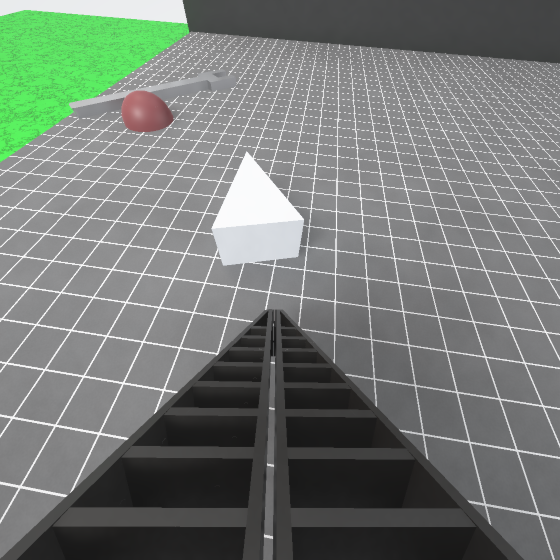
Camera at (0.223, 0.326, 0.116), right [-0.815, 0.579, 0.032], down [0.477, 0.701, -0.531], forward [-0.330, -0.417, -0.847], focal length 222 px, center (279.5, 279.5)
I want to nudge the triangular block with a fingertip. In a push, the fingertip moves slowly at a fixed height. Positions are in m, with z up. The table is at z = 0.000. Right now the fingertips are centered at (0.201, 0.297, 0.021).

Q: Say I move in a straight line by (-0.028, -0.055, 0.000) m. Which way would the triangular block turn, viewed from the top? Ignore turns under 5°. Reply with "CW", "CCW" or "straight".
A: straight

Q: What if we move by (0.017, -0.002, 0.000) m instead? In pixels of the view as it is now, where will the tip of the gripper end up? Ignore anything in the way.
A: (239, 340)
